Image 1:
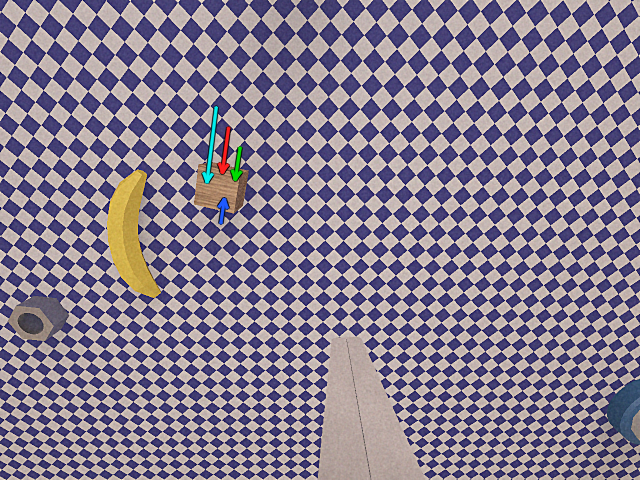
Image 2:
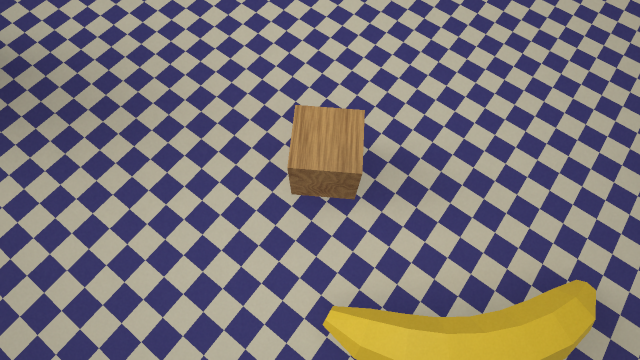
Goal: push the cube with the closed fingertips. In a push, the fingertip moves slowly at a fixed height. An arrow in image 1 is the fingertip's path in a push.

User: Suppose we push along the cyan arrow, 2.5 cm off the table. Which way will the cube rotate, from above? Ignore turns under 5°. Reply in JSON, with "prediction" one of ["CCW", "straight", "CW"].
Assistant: {"prediction": "CCW"}
